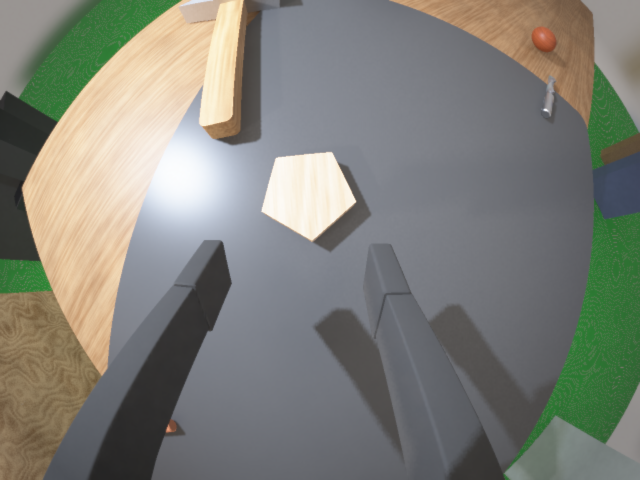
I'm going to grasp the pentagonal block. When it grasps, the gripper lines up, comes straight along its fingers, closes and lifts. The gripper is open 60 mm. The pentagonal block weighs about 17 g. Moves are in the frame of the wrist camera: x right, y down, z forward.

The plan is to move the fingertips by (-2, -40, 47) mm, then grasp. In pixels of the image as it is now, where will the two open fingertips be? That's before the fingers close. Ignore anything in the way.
(252, 193) and (348, 194)

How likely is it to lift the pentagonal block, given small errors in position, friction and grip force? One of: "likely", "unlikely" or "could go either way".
unlikely
